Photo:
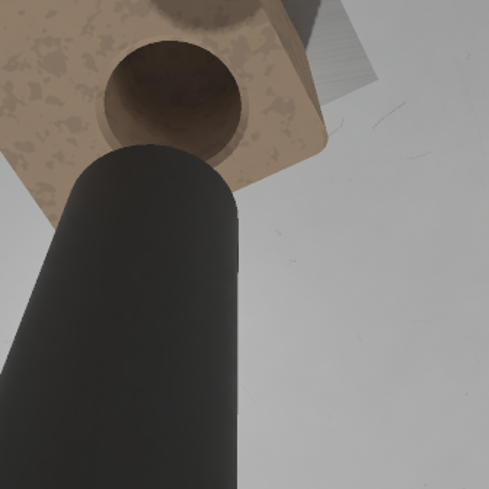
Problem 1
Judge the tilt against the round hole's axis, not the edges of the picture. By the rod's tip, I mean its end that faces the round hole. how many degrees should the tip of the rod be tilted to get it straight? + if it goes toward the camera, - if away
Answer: -3°

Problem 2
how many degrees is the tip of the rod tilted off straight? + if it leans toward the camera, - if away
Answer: +3°

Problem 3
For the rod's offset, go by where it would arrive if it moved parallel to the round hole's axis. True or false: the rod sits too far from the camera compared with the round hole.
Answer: True

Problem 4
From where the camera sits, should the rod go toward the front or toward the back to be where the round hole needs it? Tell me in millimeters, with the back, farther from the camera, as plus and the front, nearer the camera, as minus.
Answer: -4.2 mm

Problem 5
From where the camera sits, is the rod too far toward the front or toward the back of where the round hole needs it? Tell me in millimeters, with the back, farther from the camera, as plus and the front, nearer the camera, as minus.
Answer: +4.2 mm
